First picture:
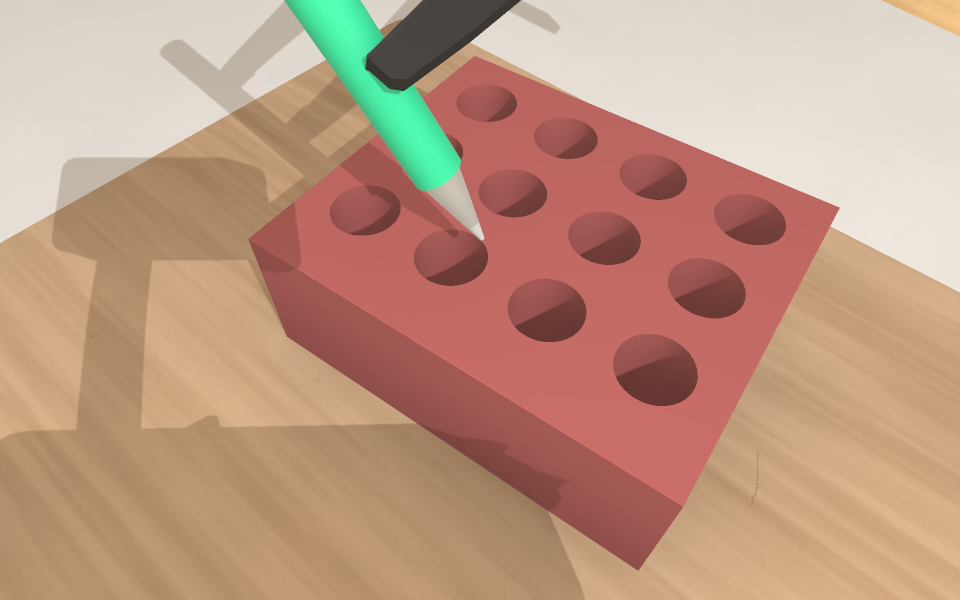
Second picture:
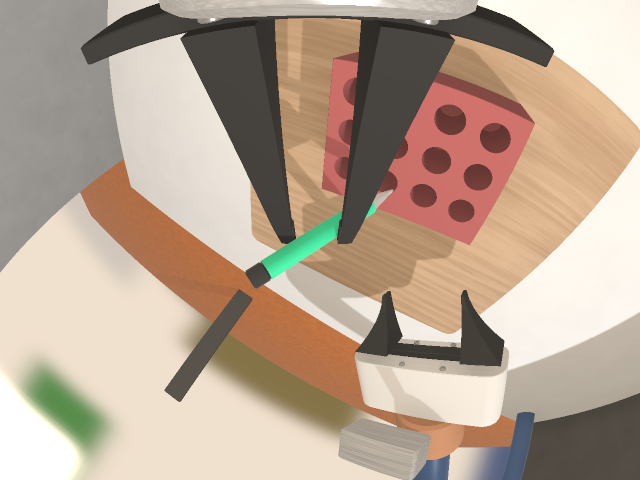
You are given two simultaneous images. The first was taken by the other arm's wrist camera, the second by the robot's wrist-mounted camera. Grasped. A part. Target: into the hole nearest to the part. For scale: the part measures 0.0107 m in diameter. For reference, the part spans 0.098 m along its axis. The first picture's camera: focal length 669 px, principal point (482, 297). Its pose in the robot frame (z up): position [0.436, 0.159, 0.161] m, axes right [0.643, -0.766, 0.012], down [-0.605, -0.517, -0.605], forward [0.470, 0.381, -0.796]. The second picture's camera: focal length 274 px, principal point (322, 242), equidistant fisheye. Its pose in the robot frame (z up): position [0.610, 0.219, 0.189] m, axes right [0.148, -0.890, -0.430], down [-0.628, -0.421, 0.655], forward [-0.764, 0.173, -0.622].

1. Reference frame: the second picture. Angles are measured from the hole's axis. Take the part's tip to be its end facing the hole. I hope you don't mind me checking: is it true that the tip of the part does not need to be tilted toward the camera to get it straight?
Yes

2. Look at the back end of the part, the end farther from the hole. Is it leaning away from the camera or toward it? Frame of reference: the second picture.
Away

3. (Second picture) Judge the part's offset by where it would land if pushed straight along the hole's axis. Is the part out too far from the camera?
No

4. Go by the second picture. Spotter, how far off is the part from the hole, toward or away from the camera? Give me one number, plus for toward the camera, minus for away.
+3.3 mm

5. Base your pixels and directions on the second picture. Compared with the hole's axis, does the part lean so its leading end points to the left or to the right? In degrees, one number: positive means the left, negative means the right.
-25

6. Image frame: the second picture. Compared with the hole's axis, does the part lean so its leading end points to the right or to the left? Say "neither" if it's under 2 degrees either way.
Right
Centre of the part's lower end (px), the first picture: (482, 238)
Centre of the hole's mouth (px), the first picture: (451, 256)
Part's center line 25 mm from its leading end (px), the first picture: (424, 152)
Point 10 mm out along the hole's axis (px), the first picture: (449, 227)
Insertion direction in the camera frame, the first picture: [-0.01, 0.60, 0.80]
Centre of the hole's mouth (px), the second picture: (384, 181)
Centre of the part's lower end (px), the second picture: (392, 190)
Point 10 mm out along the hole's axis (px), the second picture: (380, 189)
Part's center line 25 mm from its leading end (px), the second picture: (362, 209)
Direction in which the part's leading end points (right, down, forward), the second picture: [0.80, -0.52, 0.31]
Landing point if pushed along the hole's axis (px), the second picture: (396, 182)
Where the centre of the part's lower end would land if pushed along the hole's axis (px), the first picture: (481, 264)
